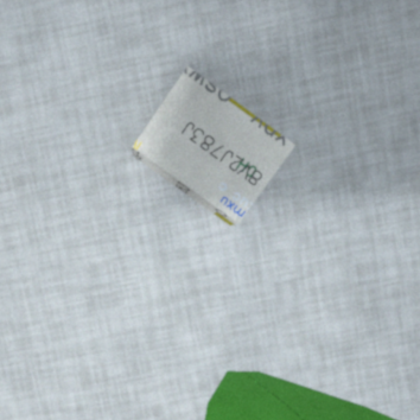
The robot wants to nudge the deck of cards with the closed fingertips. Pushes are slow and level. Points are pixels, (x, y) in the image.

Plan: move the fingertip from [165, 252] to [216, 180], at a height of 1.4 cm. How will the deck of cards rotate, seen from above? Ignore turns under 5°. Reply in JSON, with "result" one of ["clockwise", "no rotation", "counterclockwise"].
{"result": "counterclockwise"}
